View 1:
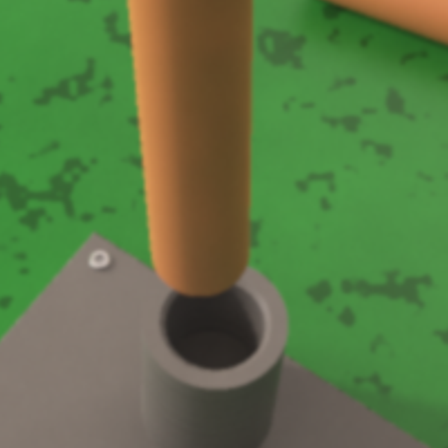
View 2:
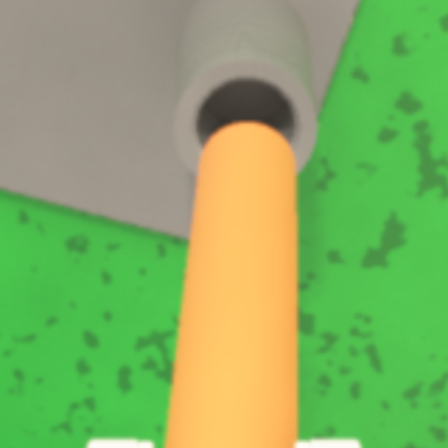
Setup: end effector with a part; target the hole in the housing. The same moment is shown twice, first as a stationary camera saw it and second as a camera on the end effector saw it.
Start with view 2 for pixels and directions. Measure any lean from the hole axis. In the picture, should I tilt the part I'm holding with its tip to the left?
Yes
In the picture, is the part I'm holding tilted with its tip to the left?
No
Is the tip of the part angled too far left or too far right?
Too far right
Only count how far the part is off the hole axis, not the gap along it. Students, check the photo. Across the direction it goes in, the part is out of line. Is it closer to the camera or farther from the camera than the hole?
Closer
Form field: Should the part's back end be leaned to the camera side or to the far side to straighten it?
The back end should be leaned 3° to the far side.
